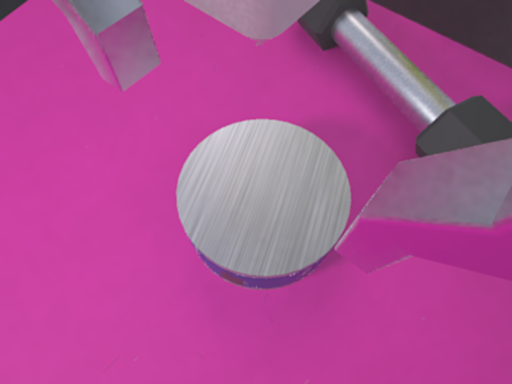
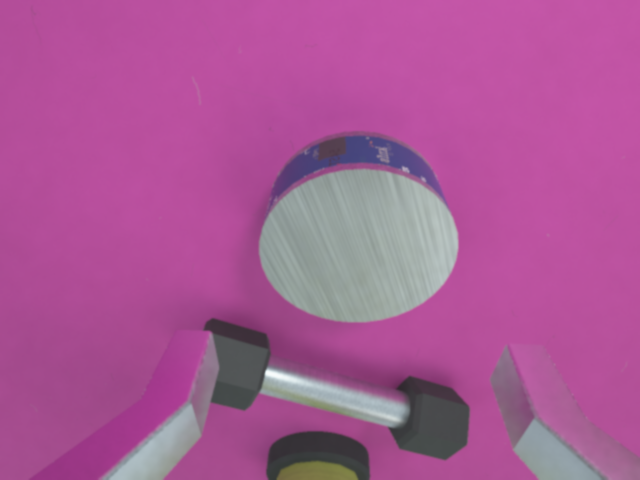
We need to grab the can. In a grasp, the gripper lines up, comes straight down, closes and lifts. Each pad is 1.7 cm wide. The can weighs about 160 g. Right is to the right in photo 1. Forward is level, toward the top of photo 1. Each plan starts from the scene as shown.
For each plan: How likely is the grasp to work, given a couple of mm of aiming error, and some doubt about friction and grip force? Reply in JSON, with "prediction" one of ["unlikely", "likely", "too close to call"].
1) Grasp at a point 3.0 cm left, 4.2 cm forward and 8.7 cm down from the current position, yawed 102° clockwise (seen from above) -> {"prediction": "unlikely"}
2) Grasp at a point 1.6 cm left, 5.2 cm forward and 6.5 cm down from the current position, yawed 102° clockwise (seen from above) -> {"prediction": "unlikely"}
